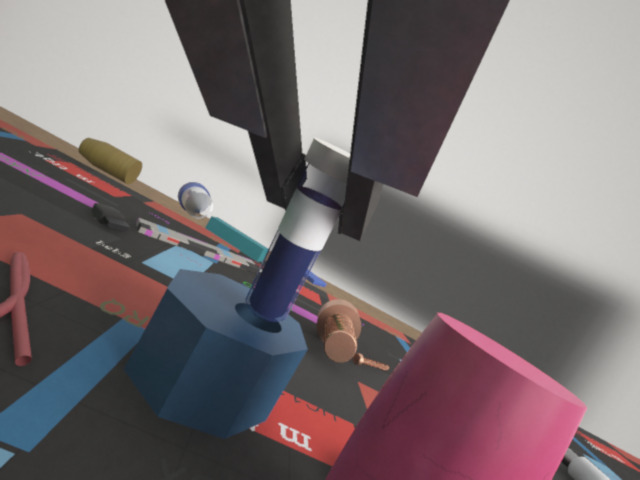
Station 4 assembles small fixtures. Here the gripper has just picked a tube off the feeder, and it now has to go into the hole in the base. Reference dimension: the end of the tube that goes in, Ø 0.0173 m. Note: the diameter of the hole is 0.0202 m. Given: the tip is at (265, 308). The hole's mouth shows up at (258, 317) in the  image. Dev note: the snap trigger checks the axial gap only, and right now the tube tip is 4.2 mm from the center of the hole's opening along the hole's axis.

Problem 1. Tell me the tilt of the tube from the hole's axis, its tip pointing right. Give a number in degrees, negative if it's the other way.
3.0

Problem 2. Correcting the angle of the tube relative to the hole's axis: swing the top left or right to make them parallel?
Right

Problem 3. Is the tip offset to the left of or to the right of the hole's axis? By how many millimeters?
Right, 0.7 mm

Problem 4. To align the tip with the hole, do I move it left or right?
Left

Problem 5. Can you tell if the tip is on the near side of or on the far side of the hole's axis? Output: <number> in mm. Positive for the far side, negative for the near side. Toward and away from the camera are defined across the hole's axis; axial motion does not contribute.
0.6

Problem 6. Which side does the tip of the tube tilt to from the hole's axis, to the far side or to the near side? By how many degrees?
Far side, 12.6 deg

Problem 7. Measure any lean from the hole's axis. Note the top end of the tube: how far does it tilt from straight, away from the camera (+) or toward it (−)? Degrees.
-12.6°
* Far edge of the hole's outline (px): (263, 309)
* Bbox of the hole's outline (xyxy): [234, 302, 281, 333]
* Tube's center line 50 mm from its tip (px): (322, 193)
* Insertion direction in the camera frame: [-0.49, 0.87, 0.08]
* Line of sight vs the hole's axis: 69.9 deg
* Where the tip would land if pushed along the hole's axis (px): (260, 317)
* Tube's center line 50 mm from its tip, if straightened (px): (329, 194)
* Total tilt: 12.9 deg
